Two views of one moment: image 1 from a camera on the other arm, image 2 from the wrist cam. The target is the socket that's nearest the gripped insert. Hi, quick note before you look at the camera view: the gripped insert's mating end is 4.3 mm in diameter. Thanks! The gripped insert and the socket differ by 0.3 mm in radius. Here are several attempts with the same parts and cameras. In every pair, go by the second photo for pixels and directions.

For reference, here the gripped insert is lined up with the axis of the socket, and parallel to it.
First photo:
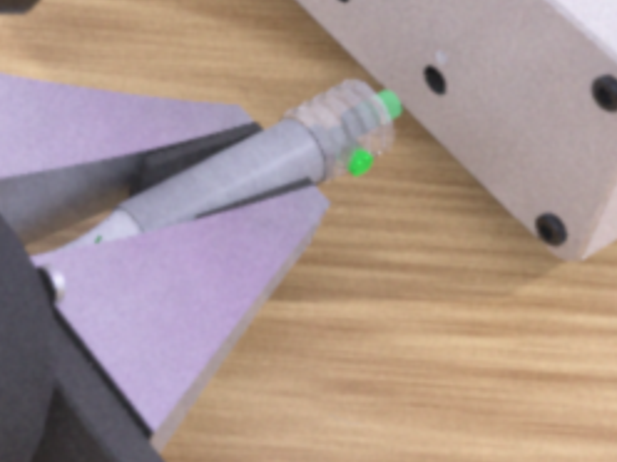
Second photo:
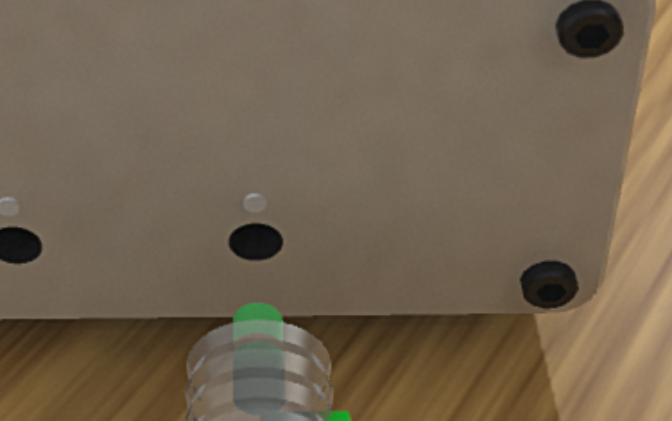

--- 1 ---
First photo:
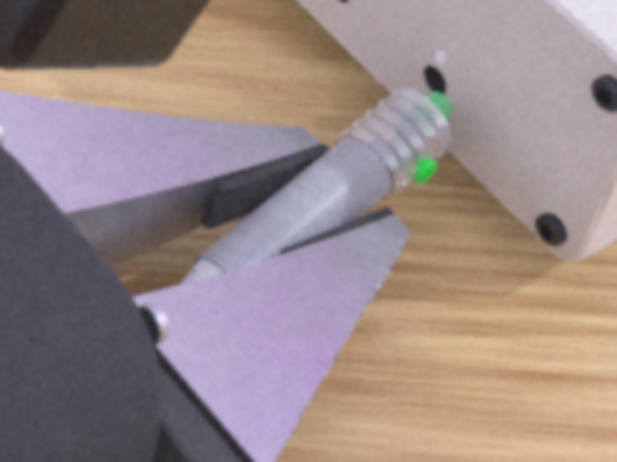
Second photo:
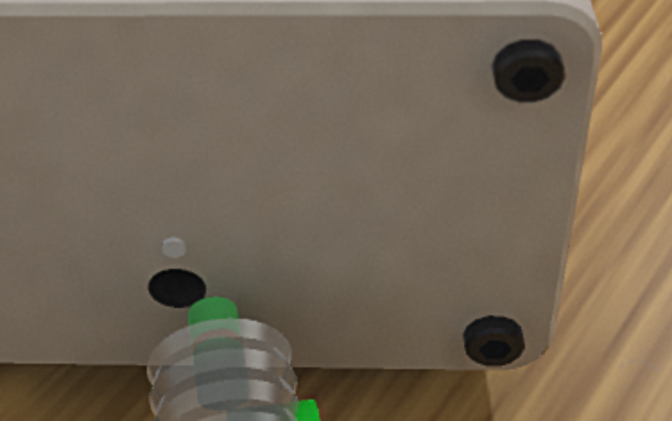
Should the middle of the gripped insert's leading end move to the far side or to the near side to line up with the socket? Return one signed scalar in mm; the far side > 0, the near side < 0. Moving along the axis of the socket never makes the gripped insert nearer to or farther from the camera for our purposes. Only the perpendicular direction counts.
-2
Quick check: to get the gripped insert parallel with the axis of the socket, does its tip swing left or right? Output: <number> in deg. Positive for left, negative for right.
-9

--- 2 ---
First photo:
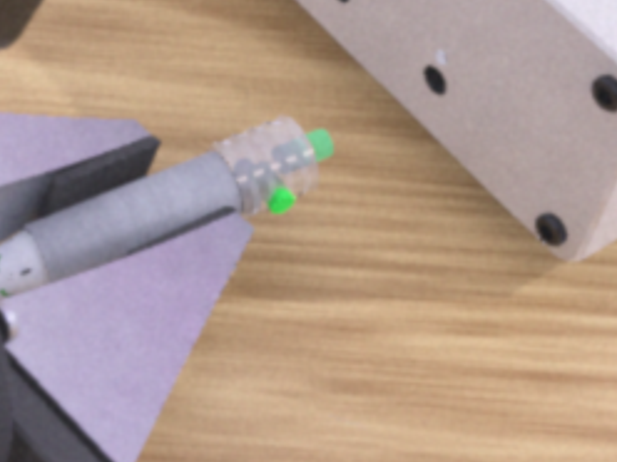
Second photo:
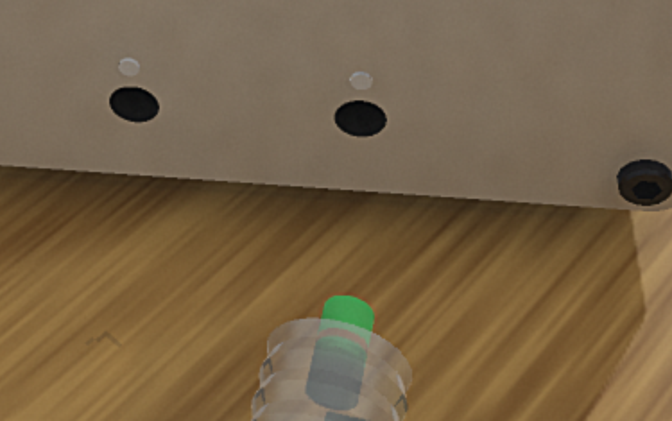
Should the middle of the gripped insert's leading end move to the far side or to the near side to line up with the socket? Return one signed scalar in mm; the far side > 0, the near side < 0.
-1
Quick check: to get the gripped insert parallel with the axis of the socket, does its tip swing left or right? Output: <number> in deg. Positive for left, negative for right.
8

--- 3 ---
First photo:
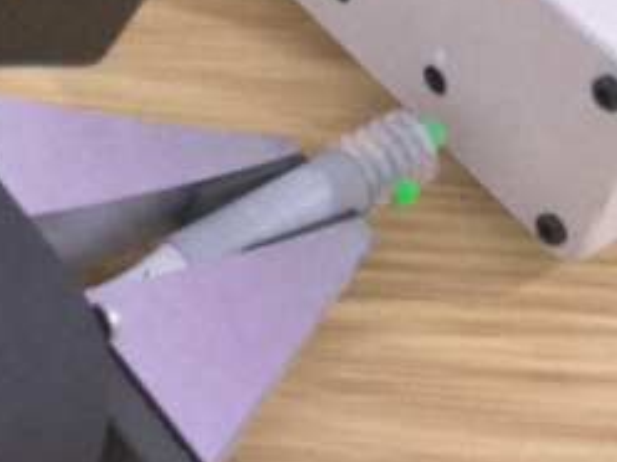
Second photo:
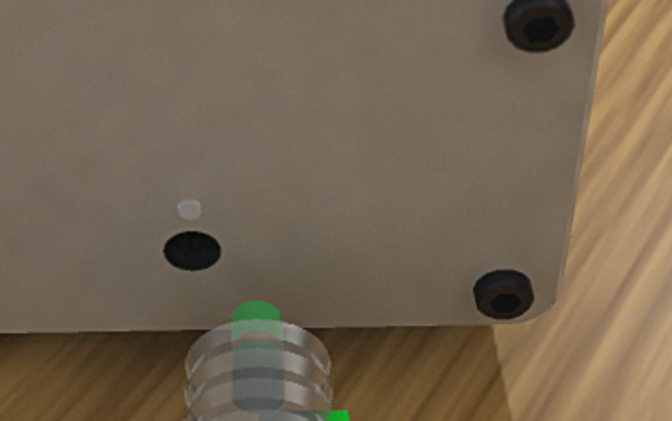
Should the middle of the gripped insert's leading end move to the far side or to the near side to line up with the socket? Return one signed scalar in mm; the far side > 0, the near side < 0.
-4
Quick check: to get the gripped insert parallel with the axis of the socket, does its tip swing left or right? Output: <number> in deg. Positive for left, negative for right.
0

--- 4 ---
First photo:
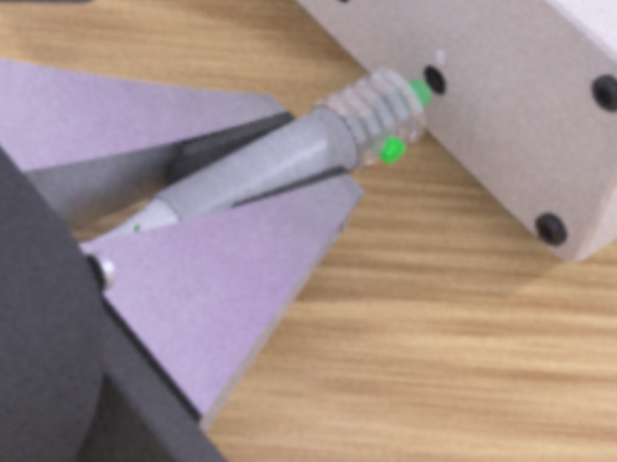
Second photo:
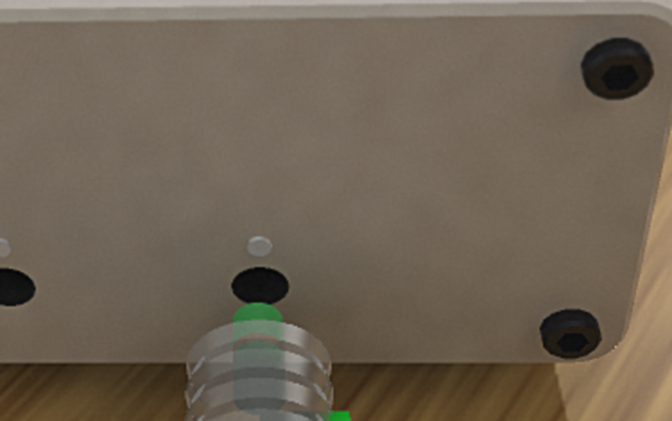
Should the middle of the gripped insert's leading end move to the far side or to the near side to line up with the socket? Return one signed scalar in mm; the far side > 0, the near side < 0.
-2
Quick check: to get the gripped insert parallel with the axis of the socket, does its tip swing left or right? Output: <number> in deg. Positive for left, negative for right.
-1
